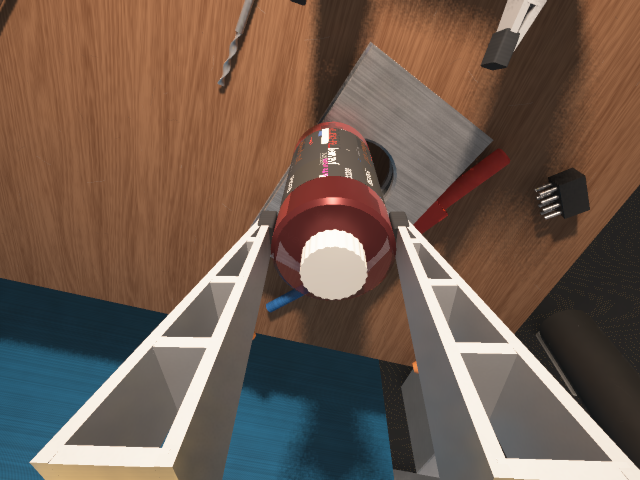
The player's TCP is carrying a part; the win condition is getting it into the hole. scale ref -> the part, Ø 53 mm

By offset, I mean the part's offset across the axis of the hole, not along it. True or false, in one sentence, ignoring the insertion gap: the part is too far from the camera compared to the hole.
False, it is not too far from the camera.
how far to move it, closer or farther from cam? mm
farther, 17 mm
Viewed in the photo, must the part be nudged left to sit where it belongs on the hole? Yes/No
No
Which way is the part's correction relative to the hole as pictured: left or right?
Right
